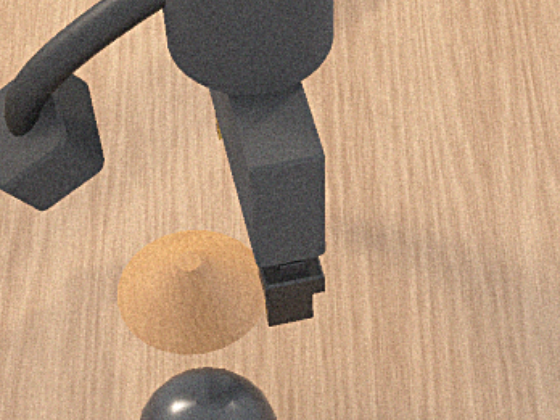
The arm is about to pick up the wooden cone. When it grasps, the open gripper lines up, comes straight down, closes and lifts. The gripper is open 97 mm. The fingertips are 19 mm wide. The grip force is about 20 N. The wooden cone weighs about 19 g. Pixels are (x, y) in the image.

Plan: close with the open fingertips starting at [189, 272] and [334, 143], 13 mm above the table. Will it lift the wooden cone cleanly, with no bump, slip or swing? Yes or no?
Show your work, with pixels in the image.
Way in: a finger hits the wooden cone at [179, 254].
Answer: No
